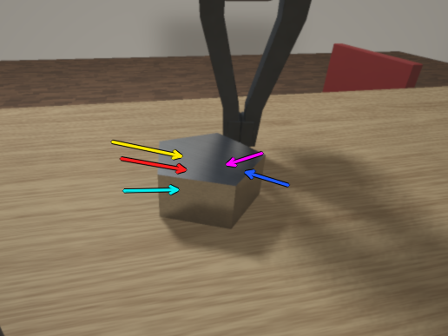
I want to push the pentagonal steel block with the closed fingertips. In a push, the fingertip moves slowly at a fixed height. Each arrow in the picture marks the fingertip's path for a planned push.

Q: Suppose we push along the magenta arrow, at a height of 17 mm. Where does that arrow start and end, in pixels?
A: From [261, 153] to [227, 164]

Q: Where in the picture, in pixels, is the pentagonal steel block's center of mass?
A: [206, 176]

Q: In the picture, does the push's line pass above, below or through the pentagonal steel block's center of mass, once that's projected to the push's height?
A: Through it

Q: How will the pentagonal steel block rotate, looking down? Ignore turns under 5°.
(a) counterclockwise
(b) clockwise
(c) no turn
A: c
